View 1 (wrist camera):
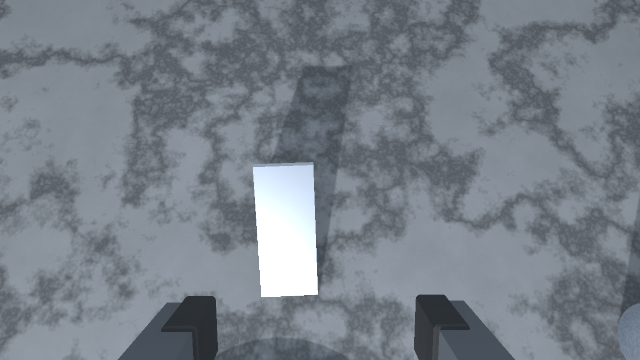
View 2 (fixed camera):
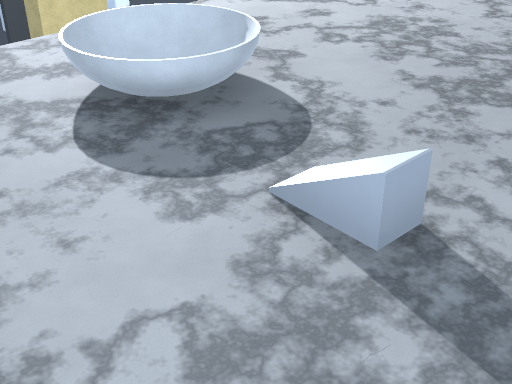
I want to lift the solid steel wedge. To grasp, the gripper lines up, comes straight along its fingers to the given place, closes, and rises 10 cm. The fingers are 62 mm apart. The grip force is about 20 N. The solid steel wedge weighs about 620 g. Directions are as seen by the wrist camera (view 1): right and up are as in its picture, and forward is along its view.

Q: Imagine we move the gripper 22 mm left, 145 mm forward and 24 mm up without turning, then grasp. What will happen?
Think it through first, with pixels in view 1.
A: Open fingertips: [245, 209] and [331, 209]
Their height above the table: 10 mm
Way in: clear.
The fingers overlap it by 22 mm from their tips.
Width at the pads: 38 mm
Once gripped, the pads press on it head-on.
Weight: about 620 g
Center of mass: [287, 216]
The pads can hold that.
Answer: It's held firmly, and lifts cleanly.

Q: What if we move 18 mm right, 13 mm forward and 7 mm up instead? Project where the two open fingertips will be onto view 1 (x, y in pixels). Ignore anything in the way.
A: [280, 290] and [456, 289]

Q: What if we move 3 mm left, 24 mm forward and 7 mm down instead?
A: [226, 318] and [389, 317]
